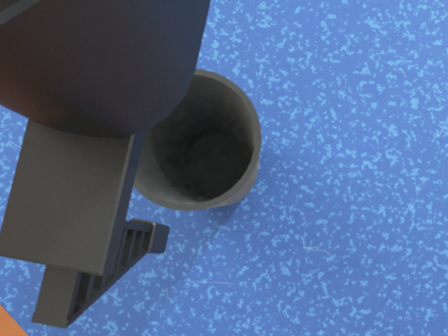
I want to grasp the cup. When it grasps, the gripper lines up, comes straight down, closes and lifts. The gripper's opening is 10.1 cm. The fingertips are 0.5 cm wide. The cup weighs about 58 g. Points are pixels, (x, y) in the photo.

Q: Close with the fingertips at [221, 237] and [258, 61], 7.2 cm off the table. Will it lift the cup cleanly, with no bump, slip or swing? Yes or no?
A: No
